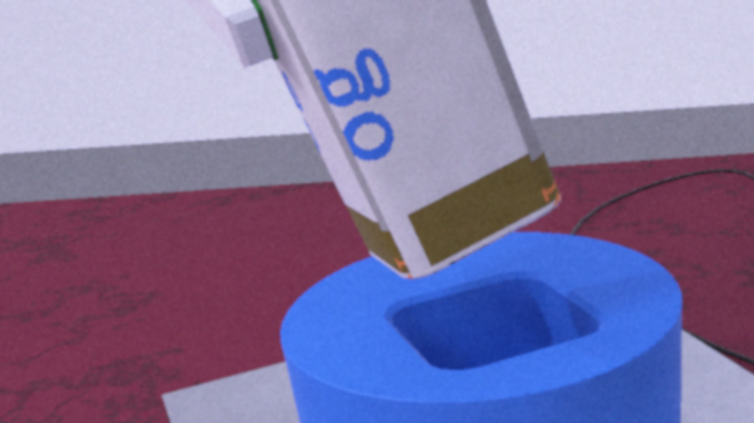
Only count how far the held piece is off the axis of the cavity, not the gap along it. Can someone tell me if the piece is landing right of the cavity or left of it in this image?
It's landing left of it.
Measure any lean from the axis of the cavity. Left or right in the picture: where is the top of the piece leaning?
Left
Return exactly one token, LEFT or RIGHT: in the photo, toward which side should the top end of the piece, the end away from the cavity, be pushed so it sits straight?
RIGHT
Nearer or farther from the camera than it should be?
nearer
